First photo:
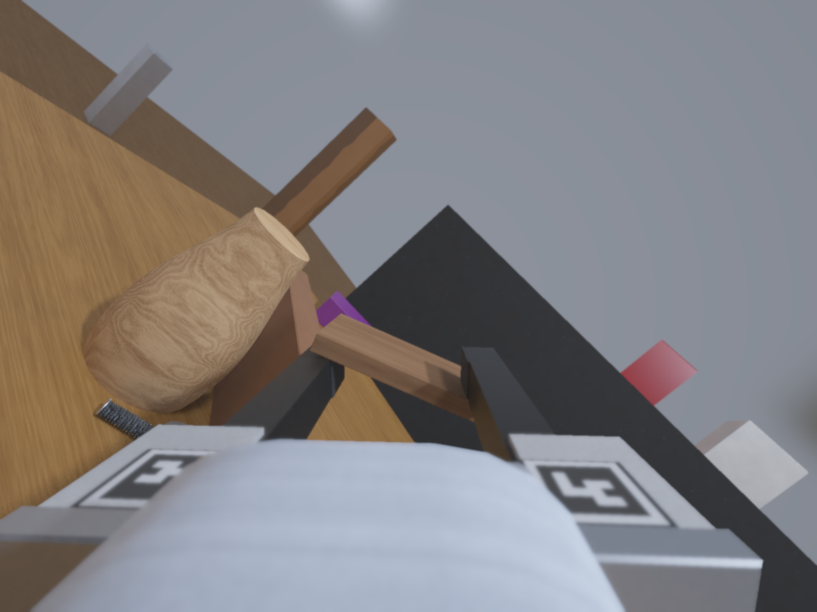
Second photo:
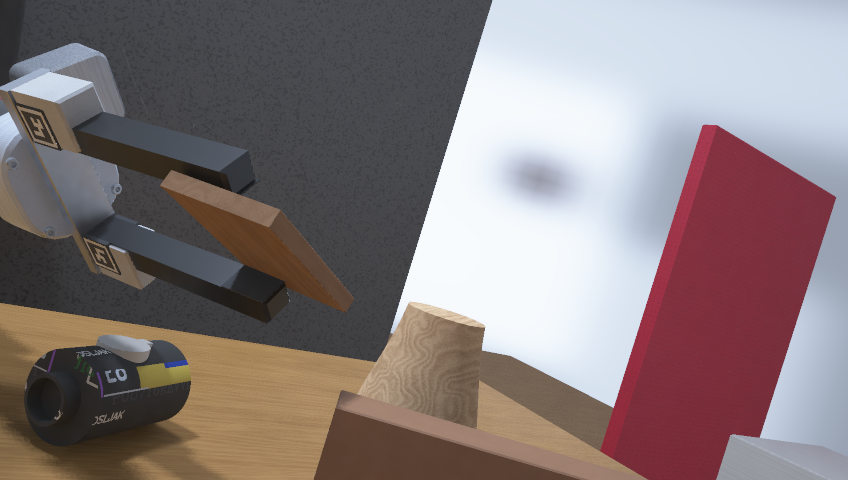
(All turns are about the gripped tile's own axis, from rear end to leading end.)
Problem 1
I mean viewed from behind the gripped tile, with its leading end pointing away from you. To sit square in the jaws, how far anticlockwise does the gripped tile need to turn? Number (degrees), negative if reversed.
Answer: 23
